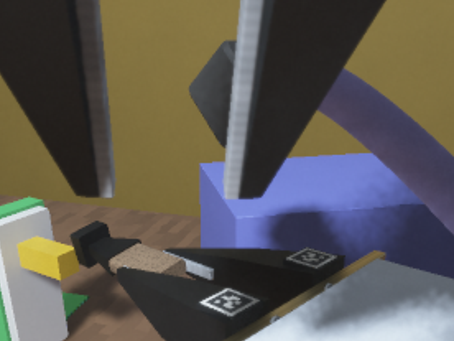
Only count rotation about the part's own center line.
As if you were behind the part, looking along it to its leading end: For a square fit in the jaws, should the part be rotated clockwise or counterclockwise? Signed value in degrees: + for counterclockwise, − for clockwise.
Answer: -9
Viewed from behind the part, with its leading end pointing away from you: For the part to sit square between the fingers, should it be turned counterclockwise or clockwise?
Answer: clockwise
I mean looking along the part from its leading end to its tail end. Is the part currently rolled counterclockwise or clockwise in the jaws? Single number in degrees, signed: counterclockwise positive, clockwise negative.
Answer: -9
